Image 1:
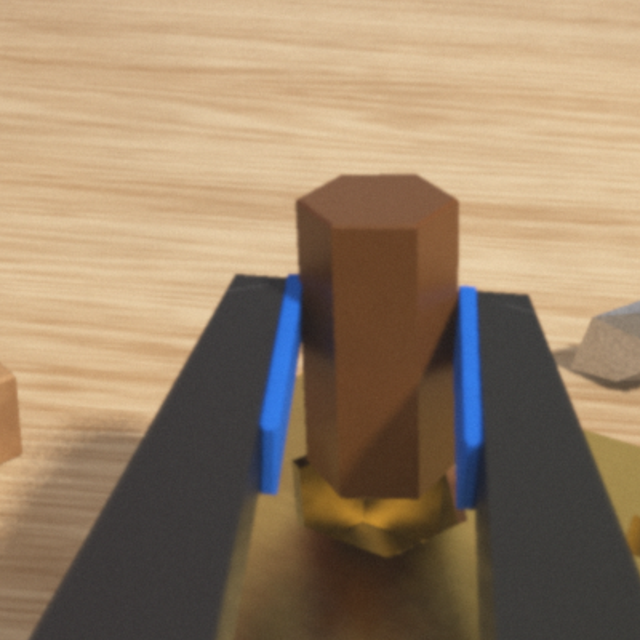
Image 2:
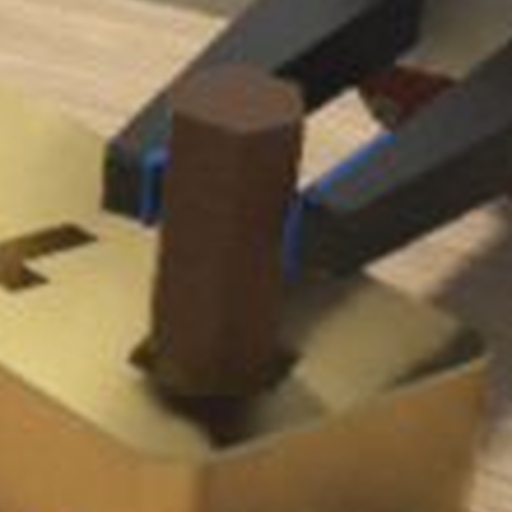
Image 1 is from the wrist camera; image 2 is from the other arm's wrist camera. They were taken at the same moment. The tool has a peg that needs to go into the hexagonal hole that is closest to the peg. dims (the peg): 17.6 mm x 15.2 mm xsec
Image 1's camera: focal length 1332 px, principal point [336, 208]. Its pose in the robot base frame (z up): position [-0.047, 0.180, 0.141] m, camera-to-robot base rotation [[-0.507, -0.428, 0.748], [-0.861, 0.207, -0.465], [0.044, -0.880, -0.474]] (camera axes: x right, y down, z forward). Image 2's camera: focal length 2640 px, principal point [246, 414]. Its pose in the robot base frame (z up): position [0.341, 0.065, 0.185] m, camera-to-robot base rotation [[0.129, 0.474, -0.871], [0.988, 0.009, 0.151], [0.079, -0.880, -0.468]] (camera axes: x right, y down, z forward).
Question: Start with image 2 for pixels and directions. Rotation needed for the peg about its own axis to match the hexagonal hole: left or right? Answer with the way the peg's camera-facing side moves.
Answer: left
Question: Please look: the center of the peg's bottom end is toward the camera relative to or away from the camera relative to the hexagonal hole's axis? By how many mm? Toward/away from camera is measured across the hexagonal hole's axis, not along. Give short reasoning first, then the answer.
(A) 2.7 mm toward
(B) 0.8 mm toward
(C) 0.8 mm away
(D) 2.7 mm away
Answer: Image 2: tip at [210, 337], hexagonal hole at [214, 358]
Image 1: tip at [382, 463], hexagonal hole at [377, 489]
Let g be the gap along the axis, d the offset away from image 2's camera, and s the offset to the right in image 2
s ≈ -0.7 mm
In image 2 it looks 2.5 mm out along the axis: 0.89 g + 0.45 d = 2.5
In image 1 it looks 3.1 mm out along the axis: 0.77 g - 0.58 d - 0.28 s = 3.1
Solving: g = 3.2 mm, d = -0.8 mm
=> B
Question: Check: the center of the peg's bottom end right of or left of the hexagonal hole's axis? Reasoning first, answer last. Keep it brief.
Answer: Tip at [210, 337], hexagonal hole at [214, 358]
Gap along the axis ≈ 3.2 mm
Pushed straight in, it lands at [208, 360]
Its miss has a component of 5.6 px left
Scale that way ≈ 8.12 px/mm
Offset = 5.6 / 8.12 = 0.7 mm
=> left
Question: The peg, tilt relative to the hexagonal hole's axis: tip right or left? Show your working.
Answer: Tip at [210, 337]
30 mm back along its center line: [235, 122]
If it were straight, that would be at [229, 108]
The difference has a component of 7.4 px right
At about 8.58 px/mm, that's 7.4 / 8.58 = 0.9 mm
Its tail end leans asin(0.9 / 30) = 2° that way, so its tip points left
=> left
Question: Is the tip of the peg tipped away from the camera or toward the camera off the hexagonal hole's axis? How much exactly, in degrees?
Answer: 7° away
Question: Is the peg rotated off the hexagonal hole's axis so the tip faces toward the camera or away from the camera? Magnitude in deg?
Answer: 7° away
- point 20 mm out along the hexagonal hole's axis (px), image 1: [388, 348]
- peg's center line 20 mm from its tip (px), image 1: [378, 309]
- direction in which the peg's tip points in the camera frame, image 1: [0.03, 0.93, 0.38]
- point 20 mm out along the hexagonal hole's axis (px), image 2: [227, 209]
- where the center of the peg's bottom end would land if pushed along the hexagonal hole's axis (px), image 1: [380, 484]
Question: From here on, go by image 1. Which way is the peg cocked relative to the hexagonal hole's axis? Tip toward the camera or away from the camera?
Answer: toward
